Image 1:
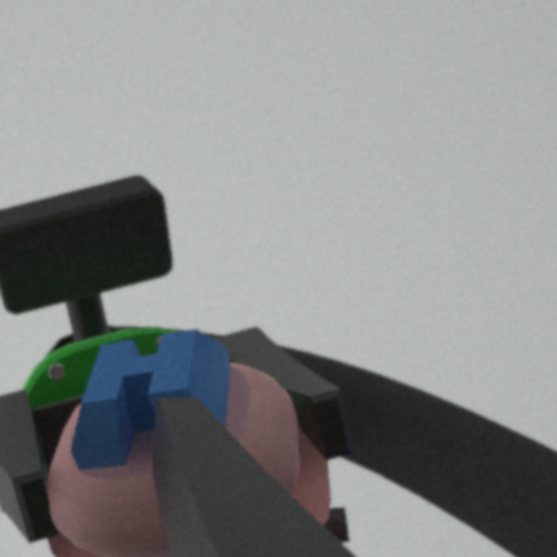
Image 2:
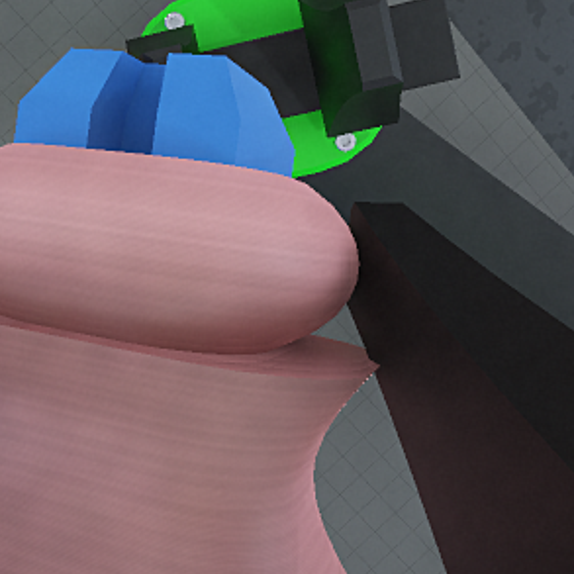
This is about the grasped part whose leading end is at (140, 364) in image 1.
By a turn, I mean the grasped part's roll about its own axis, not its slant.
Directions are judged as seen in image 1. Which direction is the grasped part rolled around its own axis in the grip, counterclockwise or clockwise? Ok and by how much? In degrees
24° clockwise
